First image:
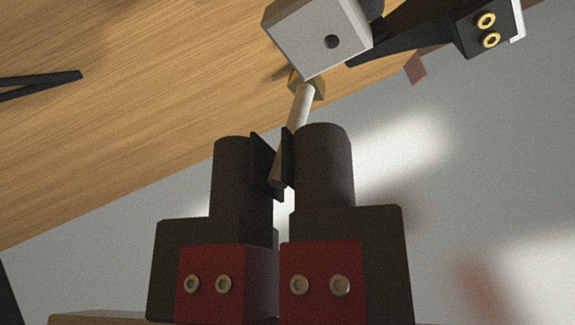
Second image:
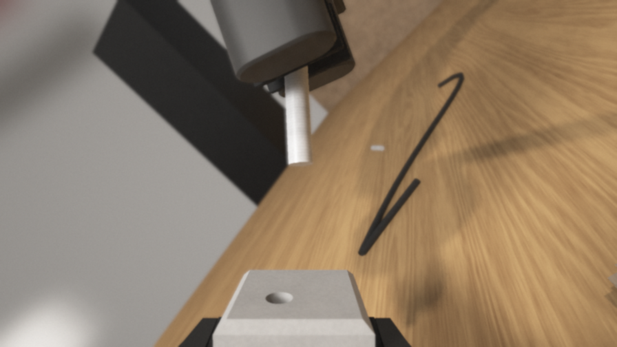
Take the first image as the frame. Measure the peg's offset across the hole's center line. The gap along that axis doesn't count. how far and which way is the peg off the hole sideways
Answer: 7.3 mm left
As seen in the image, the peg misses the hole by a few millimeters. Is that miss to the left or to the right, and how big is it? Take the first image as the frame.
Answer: To the left, 7.3 mm
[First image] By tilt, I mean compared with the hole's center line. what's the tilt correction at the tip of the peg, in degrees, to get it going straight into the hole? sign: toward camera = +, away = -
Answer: -10°
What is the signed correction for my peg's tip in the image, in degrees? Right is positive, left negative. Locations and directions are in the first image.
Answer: -9°
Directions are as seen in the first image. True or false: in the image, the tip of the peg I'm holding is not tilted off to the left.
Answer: True
